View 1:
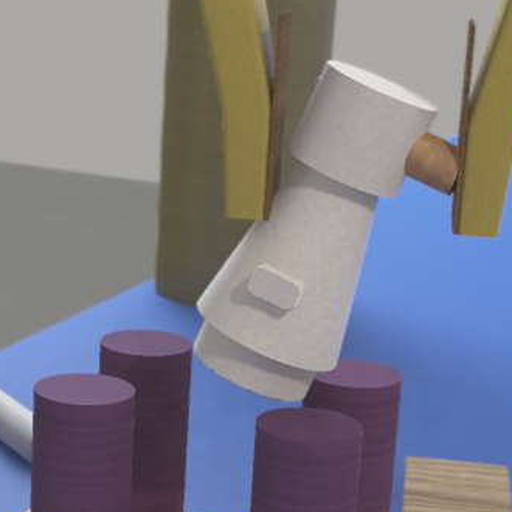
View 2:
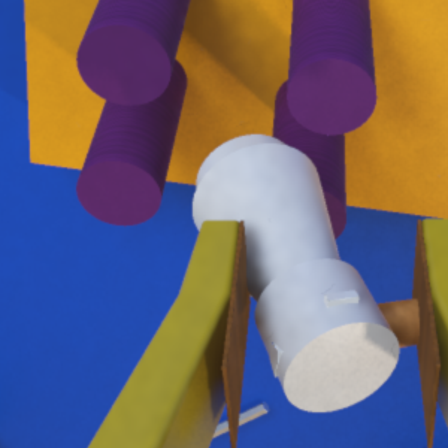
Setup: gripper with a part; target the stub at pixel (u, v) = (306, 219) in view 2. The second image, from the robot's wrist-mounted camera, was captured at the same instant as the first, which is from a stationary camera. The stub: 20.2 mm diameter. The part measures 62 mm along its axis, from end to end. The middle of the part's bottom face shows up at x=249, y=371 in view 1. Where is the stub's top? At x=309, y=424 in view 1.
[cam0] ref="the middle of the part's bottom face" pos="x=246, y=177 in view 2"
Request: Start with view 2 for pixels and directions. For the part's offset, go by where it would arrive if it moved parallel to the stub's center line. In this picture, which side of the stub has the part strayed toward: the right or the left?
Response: It has strayed toward the left.
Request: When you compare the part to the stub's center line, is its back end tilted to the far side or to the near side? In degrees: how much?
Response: near side, 3°
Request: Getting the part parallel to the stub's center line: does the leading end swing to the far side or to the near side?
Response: near side
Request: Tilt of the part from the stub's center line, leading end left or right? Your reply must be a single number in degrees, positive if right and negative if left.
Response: -20
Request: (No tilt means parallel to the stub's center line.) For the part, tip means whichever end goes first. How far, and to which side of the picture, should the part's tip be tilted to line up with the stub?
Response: 20° to the right
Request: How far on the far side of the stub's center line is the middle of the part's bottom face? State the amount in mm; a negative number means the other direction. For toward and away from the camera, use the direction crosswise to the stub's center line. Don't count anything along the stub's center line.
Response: -15.1
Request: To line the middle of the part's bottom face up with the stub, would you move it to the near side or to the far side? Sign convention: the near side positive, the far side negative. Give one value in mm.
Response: -15.1
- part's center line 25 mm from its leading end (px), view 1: x=301, y=259
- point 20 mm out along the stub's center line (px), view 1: x=316, y=322
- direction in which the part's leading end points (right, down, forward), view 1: [-0.38, 0.88, 0.29]
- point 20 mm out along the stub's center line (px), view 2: x=304, y=275
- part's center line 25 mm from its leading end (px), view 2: x=280, y=244
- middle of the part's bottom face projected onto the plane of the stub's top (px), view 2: x=248, y=166
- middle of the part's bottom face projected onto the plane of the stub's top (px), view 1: x=247, y=391
